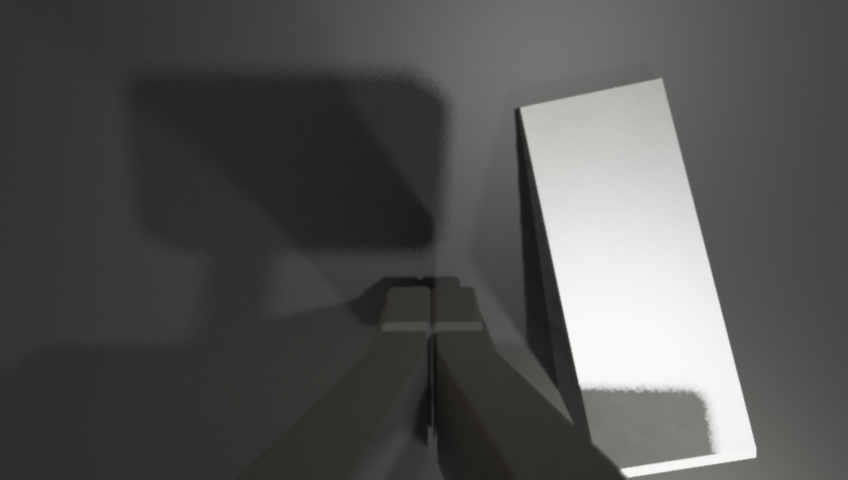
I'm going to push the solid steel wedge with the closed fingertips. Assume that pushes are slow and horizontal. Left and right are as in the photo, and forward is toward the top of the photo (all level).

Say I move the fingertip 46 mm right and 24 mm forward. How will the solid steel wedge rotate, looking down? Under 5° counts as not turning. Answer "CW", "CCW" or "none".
CW

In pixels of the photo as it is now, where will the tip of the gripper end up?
[650, 236]

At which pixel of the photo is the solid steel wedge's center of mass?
[624, 305]
